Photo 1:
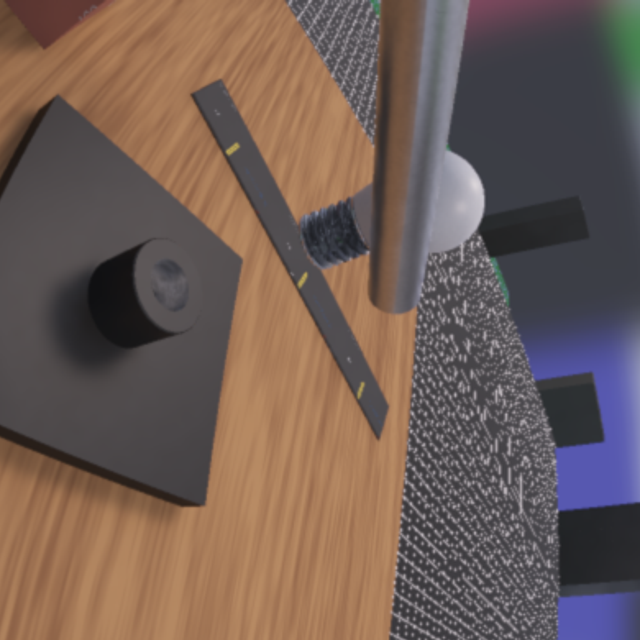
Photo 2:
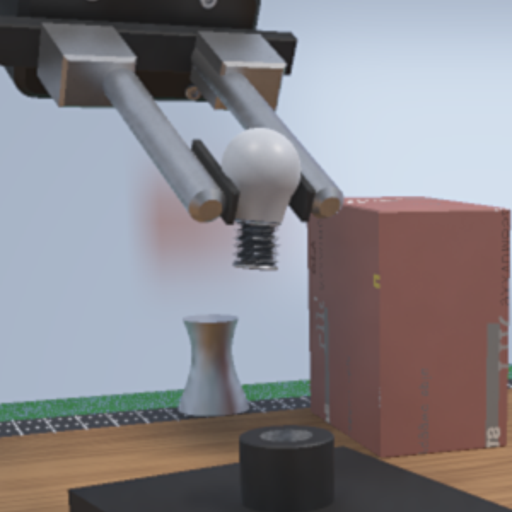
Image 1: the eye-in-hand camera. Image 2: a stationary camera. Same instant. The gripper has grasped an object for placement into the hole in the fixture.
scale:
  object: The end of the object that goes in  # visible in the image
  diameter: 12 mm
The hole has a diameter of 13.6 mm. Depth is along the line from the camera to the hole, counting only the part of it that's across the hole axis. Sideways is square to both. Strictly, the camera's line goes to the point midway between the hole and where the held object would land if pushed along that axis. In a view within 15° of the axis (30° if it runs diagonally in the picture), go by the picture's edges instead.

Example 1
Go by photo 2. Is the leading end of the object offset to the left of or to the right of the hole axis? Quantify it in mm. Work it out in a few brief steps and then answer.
Leading end at (255, 268), hole at (286, 435)
Gap along the axis ≈ 43.4 mm
Pushed straight in, it lands at (260, 435)
Its miss has a component of 26.1 px to the left
Scale that way ≈ 3.88 px/mm
Offset = 26.1 / 3.88 = 6.7 mm
=> Left, 6.7 mm
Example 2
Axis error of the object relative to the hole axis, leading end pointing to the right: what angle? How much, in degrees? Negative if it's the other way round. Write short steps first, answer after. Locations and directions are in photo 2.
Leading end at (255, 268)
30 mm back along its center line: (262, 146)
If it were straight, that would be at (251, 146)
The difference has a component of 10.8 px to the right
At about 4.1 px/mm, that's 10.8 / 4.1 = 2.6 mm
Its back end leans asin(2.6 / 30) = 5° that way, so its leading end points to the left
=> -5
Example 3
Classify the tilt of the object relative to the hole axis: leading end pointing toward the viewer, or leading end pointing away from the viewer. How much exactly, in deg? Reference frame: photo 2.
Toward, 2°
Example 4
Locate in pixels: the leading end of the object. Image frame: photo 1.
(312, 243)
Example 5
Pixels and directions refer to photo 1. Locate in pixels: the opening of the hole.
(170, 284)
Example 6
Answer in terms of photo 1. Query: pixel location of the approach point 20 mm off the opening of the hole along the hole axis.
(233, 261)
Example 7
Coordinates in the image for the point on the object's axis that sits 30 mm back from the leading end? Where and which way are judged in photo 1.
(457, 191)
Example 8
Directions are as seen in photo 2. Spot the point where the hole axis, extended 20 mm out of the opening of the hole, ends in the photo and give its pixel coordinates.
(284, 359)
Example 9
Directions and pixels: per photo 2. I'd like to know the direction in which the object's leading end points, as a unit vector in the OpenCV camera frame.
[-0.09, 0.98, 0.19]
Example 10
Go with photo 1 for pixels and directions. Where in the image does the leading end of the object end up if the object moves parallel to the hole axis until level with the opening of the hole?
(155, 296)
